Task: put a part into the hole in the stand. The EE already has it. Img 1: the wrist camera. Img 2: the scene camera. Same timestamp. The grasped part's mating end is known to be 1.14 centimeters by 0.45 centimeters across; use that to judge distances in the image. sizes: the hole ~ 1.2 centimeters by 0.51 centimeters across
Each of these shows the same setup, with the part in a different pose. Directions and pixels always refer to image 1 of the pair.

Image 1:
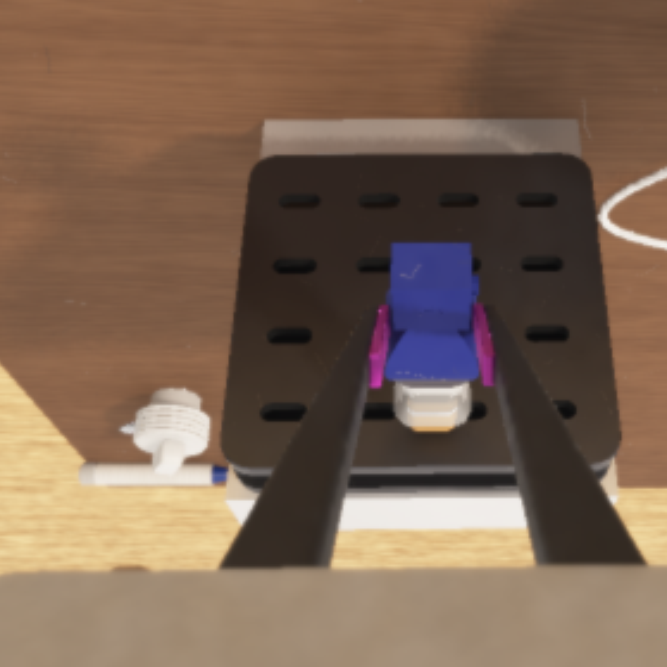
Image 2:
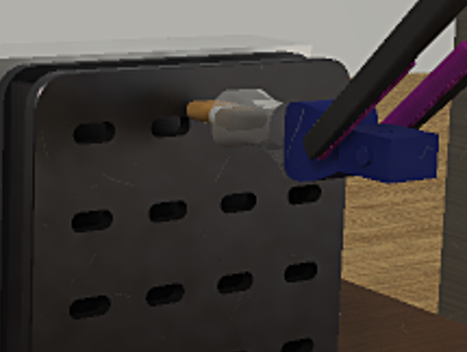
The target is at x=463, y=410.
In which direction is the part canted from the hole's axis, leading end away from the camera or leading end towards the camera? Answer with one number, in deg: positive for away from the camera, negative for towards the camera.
0
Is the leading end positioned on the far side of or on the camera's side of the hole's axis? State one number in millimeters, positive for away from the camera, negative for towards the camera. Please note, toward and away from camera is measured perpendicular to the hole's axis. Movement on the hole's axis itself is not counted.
-5
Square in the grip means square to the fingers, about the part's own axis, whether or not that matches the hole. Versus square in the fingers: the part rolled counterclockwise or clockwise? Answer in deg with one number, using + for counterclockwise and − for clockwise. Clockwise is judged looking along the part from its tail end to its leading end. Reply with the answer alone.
0
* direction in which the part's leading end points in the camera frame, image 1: [-0.01, 0.48, 0.88]
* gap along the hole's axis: 3 mm

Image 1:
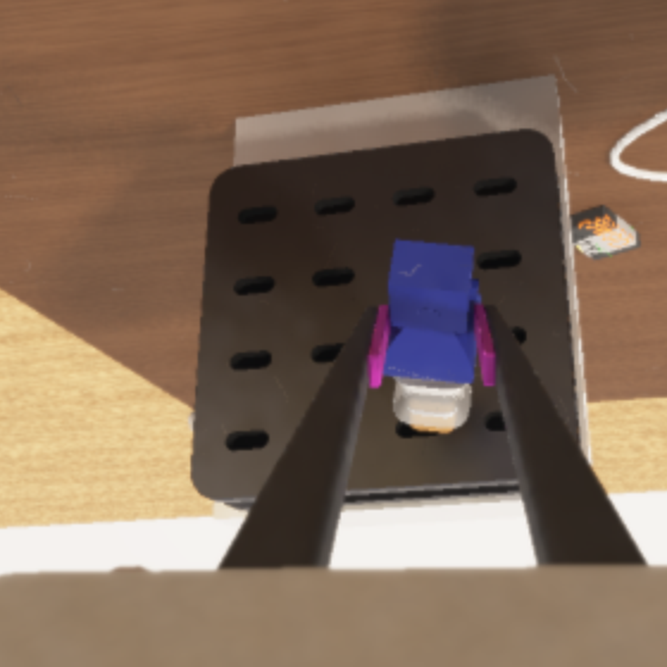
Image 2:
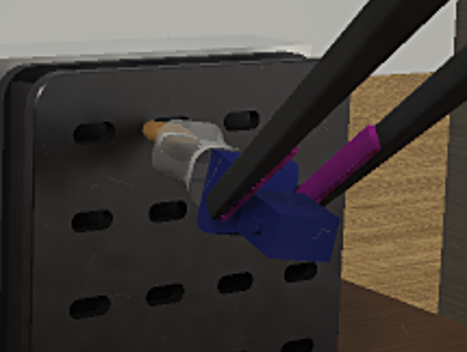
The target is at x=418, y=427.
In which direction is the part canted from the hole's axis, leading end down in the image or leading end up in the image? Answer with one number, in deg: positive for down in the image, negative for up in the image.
8
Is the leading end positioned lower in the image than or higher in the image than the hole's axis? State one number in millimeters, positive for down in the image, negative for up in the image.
0
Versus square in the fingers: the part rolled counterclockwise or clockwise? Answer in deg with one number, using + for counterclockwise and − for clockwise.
-7
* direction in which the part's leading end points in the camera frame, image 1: [-0.01, 0.48, 0.88]
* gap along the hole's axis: 2 mm

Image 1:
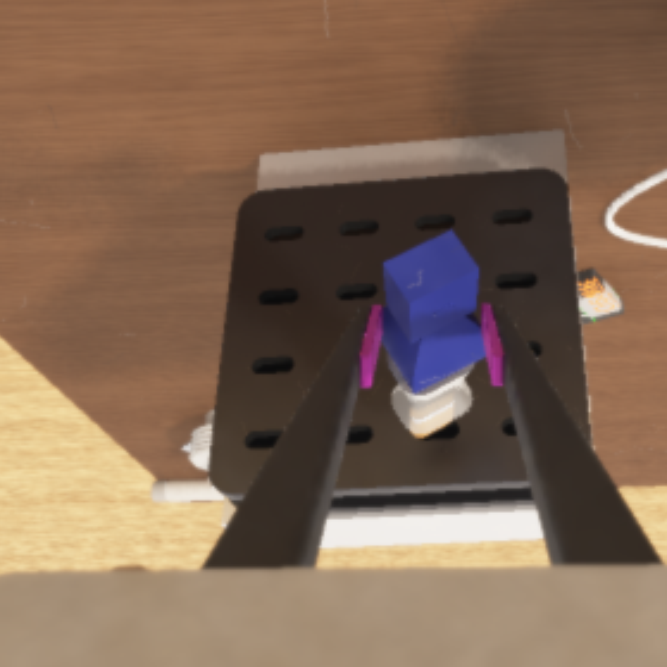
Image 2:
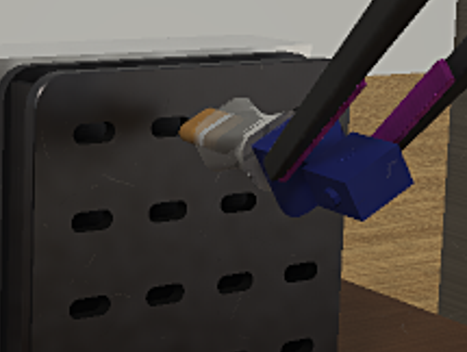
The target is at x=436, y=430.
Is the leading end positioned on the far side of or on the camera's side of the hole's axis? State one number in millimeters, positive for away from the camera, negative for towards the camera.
-2
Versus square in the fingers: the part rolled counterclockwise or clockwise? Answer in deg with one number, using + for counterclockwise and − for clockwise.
30
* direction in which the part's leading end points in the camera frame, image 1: [-0.01, 0.48, 0.88]
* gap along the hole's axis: 11 mm

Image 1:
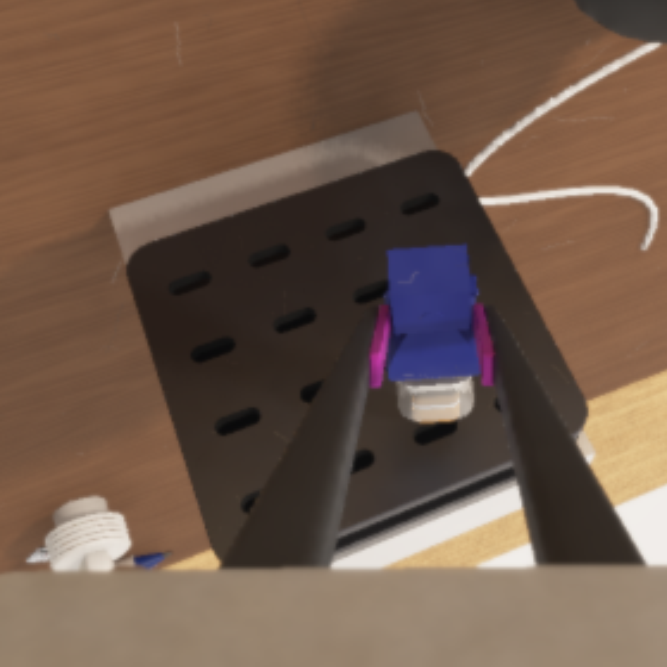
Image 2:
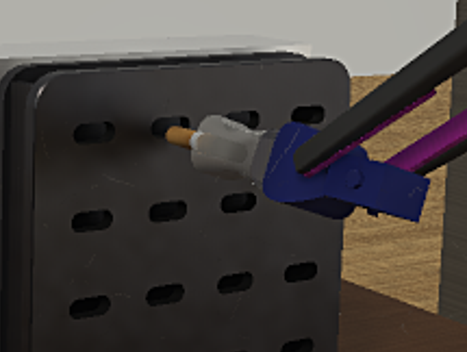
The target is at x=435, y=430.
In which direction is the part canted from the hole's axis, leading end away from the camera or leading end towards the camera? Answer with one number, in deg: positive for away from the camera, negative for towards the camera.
1
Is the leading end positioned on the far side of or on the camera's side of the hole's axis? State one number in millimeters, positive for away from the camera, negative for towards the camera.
2
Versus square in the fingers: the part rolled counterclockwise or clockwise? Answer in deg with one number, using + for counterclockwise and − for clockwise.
3
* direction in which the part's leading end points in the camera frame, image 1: [0.01, 0.44, 0.90]
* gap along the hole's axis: 7 mm
